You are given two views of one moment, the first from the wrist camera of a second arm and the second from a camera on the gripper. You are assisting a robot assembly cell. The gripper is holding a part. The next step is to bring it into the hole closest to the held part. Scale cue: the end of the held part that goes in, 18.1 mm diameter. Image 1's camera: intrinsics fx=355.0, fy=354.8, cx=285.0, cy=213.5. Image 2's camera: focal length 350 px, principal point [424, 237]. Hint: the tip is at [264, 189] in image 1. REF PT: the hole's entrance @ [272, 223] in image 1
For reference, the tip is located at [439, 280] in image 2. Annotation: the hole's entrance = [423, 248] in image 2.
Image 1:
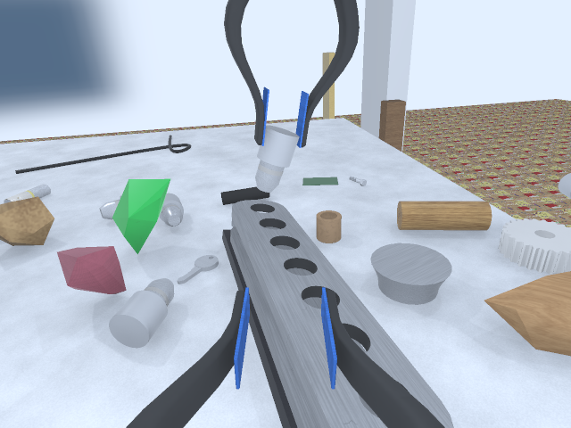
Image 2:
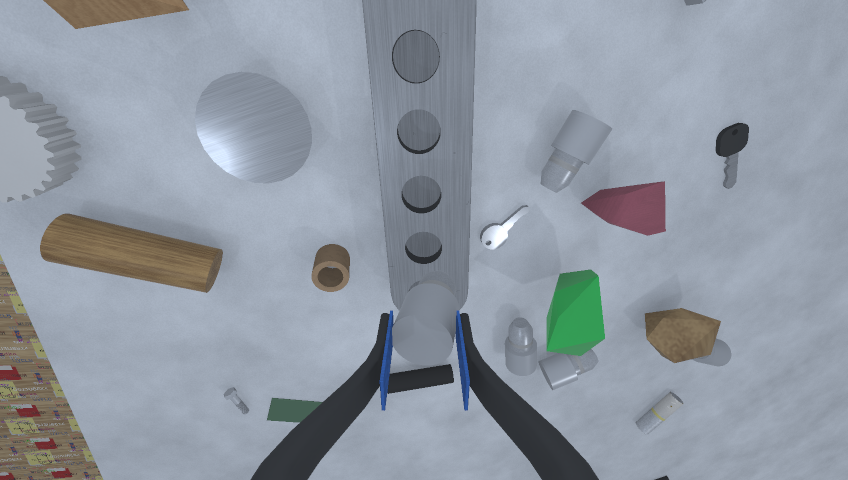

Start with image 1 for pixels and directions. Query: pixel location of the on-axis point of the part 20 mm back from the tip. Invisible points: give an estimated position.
[272, 163]
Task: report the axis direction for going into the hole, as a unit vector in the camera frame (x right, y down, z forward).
[-0.11, 0.92, 0.37]
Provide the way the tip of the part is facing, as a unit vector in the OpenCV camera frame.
[-0.31, 0.89, 0.34]
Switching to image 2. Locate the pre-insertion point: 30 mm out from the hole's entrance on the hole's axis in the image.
[423, 279]
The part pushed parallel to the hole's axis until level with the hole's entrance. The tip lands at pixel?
[437, 253]
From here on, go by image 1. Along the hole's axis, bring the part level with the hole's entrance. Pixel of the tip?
[261, 222]
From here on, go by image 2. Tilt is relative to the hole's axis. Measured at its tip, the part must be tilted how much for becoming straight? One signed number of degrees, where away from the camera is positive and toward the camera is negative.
-2.9°
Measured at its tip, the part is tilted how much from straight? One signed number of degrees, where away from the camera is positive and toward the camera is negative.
+2.9°
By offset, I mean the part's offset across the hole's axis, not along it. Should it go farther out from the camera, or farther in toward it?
Farther in toward the camera, 4 mm.
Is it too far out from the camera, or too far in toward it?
Too far out from the camera, 4 mm.
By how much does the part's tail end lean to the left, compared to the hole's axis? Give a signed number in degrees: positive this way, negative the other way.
11.4
